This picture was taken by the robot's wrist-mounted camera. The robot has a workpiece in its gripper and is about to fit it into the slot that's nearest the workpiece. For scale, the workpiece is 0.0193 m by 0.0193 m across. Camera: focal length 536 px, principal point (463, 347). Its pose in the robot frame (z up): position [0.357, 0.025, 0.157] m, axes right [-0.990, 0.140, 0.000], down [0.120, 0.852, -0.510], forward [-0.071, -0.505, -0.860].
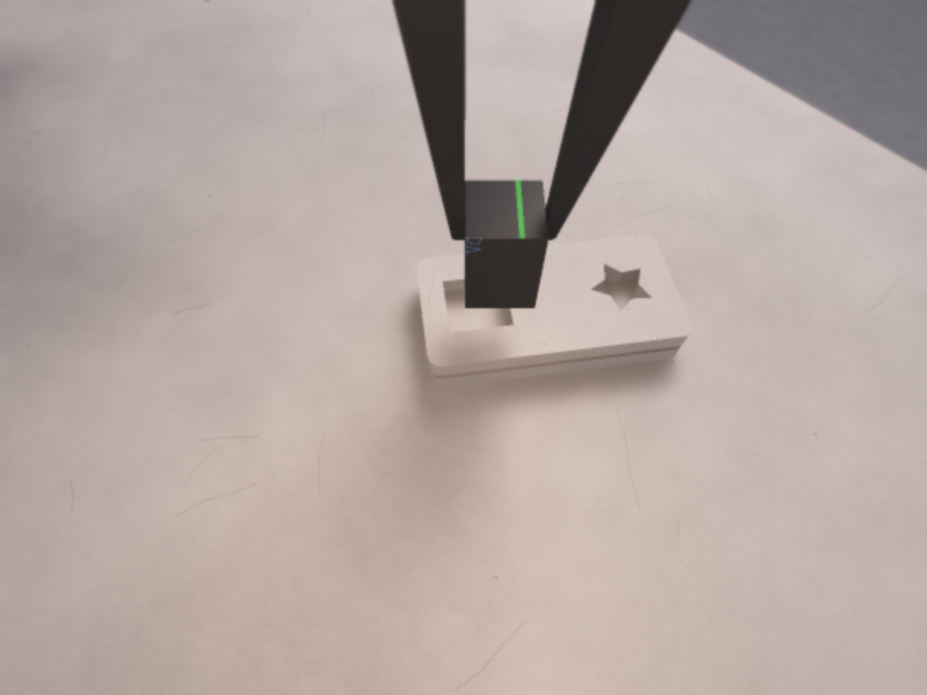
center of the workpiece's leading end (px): (498, 280)
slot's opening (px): (477, 302)
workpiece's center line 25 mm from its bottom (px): (504, 216)
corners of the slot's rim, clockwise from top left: (442, 281), (502, 274), (513, 324), (450, 332)
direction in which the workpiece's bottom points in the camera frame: [0.00, 0.51, 0.86]
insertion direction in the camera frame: [0.00, 0.51, 0.86]
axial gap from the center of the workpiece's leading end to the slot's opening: 21.5 mm
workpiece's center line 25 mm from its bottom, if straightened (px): (504, 216)
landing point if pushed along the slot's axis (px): (494, 322)

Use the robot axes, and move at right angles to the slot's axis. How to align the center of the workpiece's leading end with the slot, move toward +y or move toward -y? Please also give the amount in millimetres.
-y, 8.3 mm

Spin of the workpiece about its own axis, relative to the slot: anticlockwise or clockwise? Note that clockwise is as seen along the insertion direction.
clockwise

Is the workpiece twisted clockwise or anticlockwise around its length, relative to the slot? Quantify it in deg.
clockwise, 8°

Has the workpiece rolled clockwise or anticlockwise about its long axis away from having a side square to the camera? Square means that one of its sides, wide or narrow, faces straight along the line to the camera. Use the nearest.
anticlockwise

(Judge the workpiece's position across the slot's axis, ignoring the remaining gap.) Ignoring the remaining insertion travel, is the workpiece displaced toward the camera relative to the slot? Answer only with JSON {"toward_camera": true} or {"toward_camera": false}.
{"toward_camera": true}

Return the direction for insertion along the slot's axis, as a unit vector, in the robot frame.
[0.00, 0.00, -1.00]

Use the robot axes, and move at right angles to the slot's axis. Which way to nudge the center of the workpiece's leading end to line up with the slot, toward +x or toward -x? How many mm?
+x, 4.3 mm

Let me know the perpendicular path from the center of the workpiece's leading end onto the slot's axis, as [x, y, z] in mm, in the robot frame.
[4.3, -8.3, 0.0]

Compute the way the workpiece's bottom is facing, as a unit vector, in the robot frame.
[0.00, 0.00, -1.00]

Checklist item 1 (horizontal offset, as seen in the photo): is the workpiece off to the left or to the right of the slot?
Right
